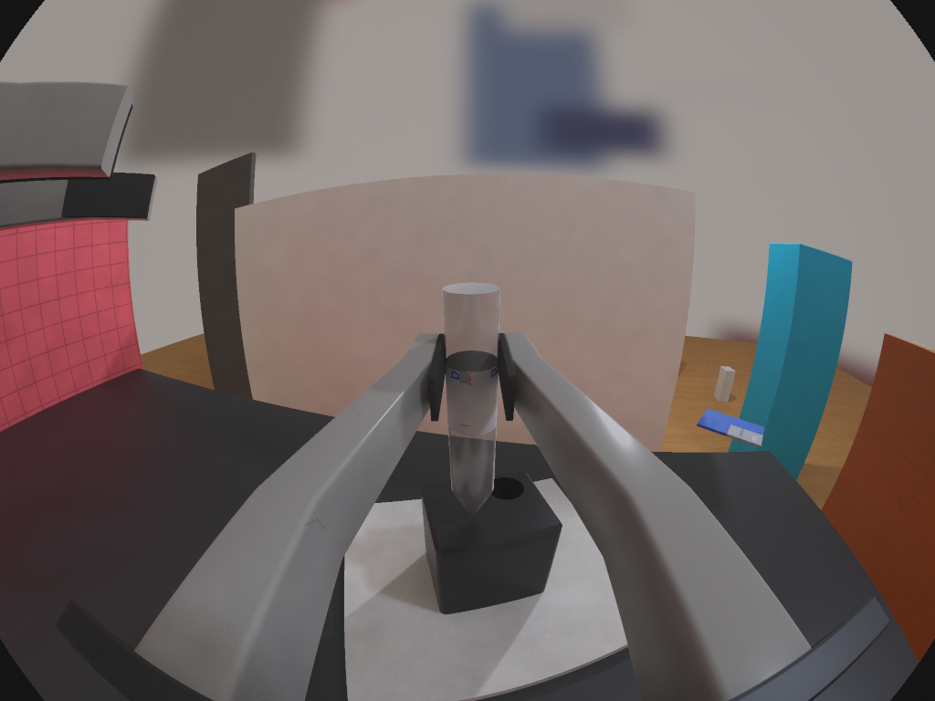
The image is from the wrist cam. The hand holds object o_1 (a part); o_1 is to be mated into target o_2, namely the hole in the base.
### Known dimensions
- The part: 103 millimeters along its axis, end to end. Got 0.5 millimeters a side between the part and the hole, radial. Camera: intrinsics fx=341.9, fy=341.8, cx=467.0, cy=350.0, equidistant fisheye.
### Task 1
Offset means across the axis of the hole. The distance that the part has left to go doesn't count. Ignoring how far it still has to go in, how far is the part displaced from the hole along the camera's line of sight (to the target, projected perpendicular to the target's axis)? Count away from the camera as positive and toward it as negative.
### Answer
-25 mm
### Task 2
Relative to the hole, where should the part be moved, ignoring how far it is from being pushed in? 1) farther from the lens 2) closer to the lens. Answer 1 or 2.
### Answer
1
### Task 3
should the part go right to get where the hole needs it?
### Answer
yes
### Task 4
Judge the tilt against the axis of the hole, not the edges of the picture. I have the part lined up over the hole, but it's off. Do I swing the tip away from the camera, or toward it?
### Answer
Toward the camera.
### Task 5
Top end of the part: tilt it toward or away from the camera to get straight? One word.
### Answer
away
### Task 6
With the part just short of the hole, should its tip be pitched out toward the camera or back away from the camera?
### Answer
Out toward the camera
